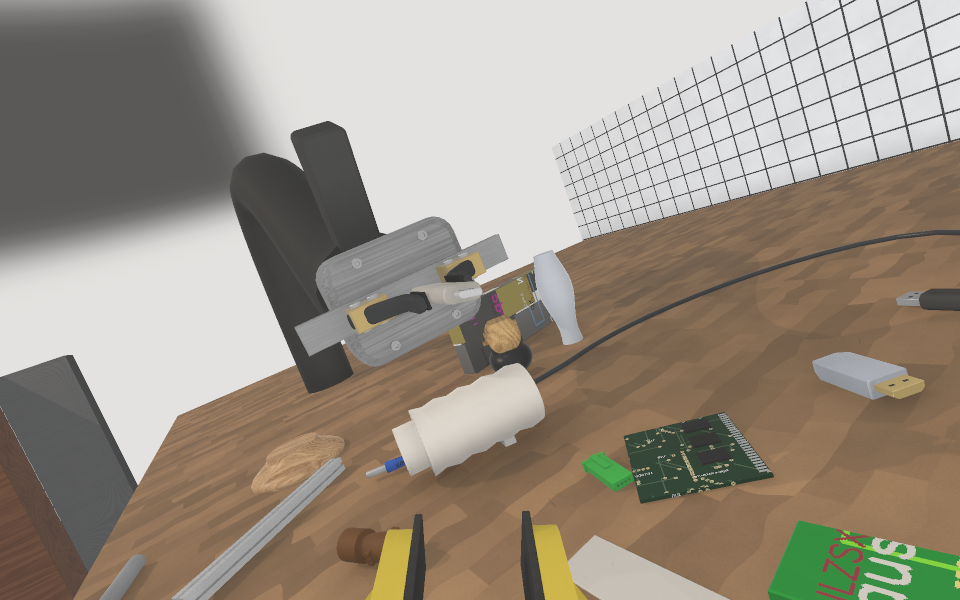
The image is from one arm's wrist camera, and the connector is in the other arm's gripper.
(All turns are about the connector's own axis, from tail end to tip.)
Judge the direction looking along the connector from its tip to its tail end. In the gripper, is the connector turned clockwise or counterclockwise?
Clockwise
